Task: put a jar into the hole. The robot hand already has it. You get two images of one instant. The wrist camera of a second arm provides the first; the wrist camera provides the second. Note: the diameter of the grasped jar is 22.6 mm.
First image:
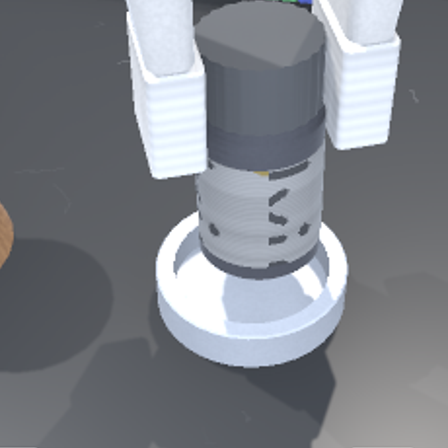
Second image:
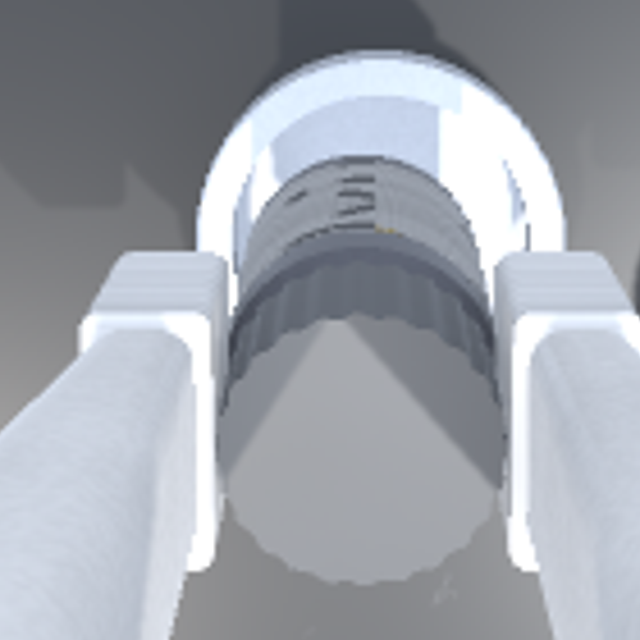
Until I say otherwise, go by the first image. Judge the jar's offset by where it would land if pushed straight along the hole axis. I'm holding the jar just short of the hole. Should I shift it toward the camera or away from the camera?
I should shift it toward the camera.

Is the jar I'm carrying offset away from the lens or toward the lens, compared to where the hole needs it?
It's offset away from the lens.

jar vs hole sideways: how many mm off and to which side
1.5 mm, right

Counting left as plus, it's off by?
-1.5 mm

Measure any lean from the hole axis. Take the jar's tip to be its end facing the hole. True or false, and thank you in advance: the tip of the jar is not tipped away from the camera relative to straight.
True
